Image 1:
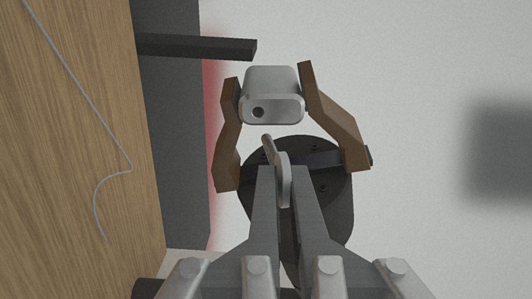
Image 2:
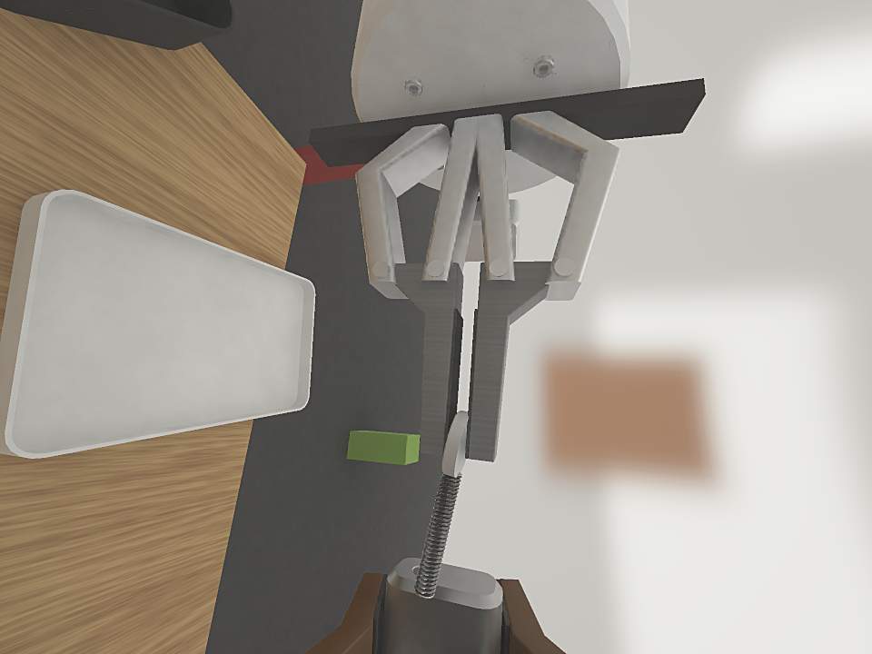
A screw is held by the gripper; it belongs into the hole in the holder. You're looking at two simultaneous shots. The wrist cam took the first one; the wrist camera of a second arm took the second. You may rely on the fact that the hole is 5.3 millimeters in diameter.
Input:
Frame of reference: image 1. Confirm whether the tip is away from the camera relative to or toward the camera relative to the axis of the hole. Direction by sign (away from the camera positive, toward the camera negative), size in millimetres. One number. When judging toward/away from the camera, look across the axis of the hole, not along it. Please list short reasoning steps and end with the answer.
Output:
Image 1: tip at (266, 137), hole at (258, 112)
Image 2: tip at (423, 592), hole at (422, 570)
Let g be the gap along the axis, d the offset away from image 1's camera, and s the offset to the right in image 1
s ≈ 3.9 mm
In image 1 it looks 11.3 mm out along the axis: 0.4 g + 0.92 d - 0.03 s = 11.3
In image 2 it looks -4.0 mm out along the axis: 0.91 g - 0.39 d - 0.1 s = -4.0
Solving: g = 1.1 mm, d = 11.9 mm
Answer: +11.9
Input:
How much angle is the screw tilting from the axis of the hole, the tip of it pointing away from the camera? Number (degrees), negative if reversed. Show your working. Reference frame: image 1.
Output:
Tip at (266, 137)
30 mm back along its center line: (279, 174)
If it were straight, that would be at (266, 176)
The difference has a component of 1.9 px toward the camera
At about 2.19 px/mm, that's 1.9 / 2.19 = 0.9 mm
Its rear end leans asin(0.9 / 30) = 2° that way, so its tip points away from the camera
Answer: +2
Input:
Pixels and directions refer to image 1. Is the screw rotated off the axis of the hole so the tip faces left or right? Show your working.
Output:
Tip at (266, 137)
30 mm back along its center line: (279, 174)
If it were straight, that would be at (266, 176)
The difference has a component of 13.8 px right
At about 2.7 px/mm, that's 13.8 / 2.7 = 5.1 mm
Its rear end leans asin(5.1 / 30) = 10° that way, so its tip points left
Answer: left
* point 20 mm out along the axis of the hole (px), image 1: (256, 133)
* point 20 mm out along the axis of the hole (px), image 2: (429, 488)
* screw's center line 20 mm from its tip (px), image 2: (445, 500)
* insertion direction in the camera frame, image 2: [-0.09, 0.97, -0.22]
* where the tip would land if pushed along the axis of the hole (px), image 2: (423, 598)
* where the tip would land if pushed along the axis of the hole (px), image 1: (266, 136)
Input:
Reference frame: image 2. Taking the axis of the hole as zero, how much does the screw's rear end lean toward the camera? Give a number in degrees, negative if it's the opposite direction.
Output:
+1
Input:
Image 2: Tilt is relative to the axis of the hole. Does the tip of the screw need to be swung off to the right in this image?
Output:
Yes.
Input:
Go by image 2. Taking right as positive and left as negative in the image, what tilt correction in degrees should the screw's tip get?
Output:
10°
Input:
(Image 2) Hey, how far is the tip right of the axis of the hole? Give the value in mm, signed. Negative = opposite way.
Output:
+0.7
